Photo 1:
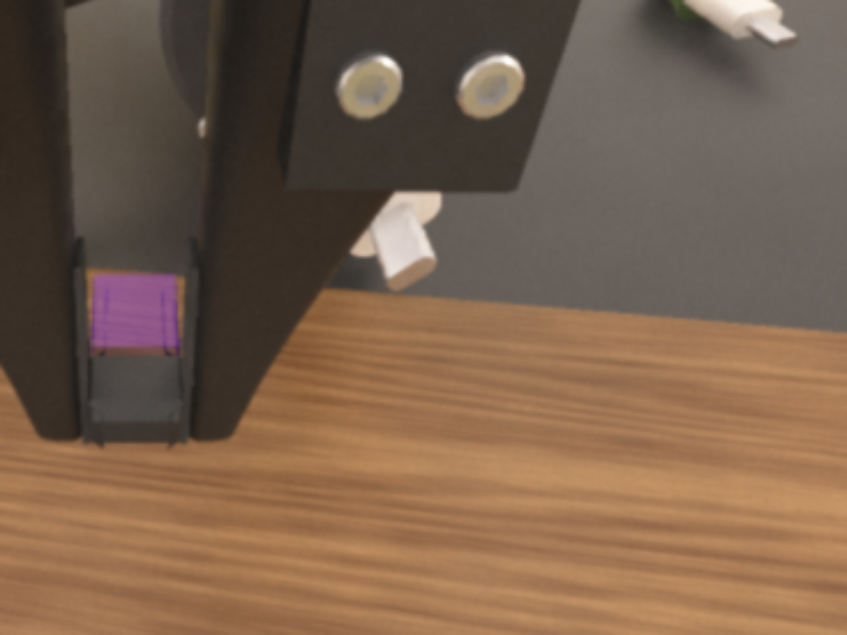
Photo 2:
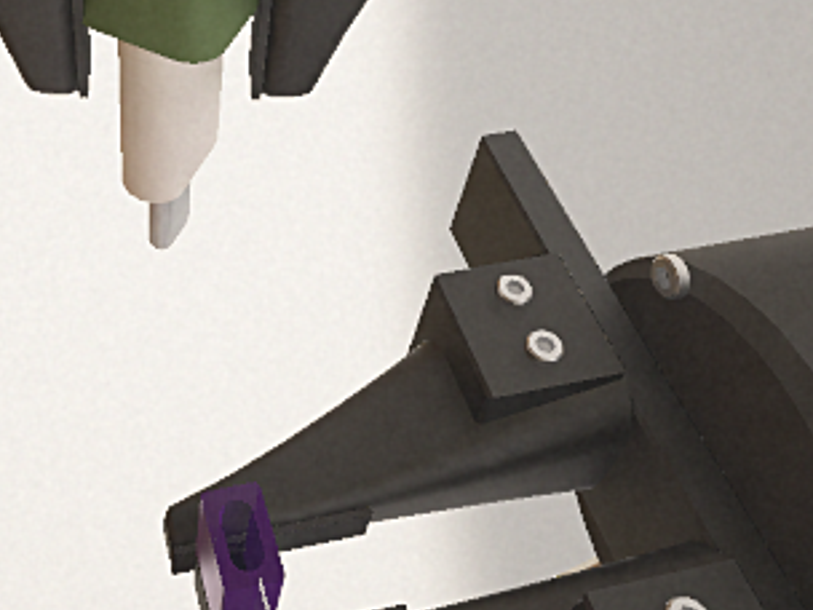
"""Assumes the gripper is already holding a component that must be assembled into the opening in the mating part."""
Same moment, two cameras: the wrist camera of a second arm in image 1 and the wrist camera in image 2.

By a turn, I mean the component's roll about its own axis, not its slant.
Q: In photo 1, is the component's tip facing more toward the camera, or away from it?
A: toward
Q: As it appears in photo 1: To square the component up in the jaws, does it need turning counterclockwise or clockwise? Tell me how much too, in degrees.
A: clockwise, 28 degrees
